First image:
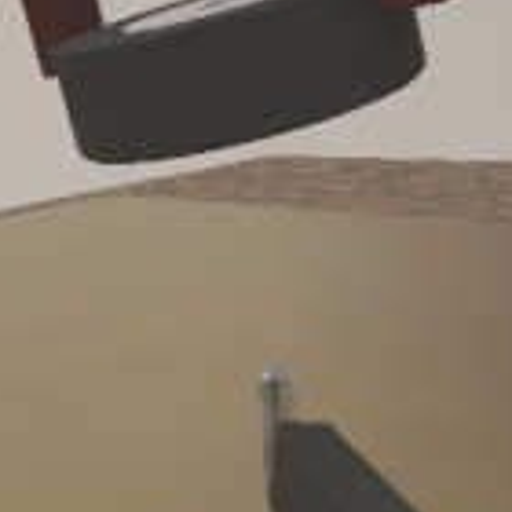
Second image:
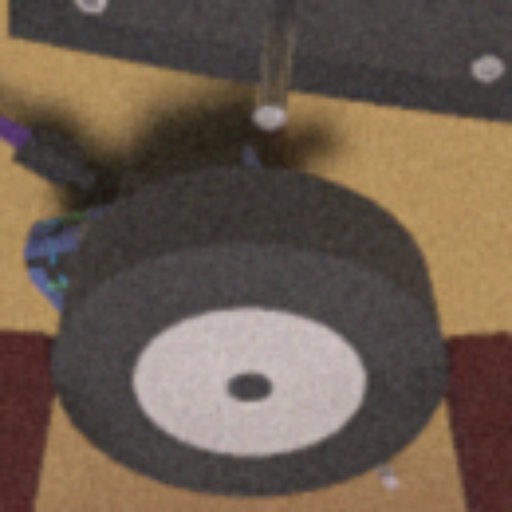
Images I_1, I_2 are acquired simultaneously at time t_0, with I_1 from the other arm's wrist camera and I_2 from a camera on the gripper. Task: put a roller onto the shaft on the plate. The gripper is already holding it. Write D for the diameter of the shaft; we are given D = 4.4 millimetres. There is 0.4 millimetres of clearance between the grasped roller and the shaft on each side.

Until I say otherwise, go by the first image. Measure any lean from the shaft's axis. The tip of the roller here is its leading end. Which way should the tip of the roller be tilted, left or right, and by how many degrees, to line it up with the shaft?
Left, 9.4 degrees
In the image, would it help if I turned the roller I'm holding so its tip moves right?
No
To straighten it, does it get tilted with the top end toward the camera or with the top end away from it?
Top away
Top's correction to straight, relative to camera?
4.9° away from the camera.
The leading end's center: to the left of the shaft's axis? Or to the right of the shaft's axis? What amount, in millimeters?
0.7 mm left
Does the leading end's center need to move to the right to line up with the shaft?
yes
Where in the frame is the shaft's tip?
(273, 368)
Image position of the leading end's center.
(248, 110)
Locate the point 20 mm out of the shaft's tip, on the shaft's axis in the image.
(261, 213)
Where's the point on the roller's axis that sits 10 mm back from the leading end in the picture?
(228, 31)
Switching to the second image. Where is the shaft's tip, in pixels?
(269, 122)
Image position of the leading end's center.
(249, 303)
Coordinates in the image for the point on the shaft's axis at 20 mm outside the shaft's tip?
(257, 228)
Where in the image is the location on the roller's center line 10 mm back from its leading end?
(249, 363)
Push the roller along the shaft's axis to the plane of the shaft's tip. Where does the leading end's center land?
(270, 116)
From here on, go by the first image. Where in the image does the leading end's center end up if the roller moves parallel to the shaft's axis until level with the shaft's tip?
(268, 370)
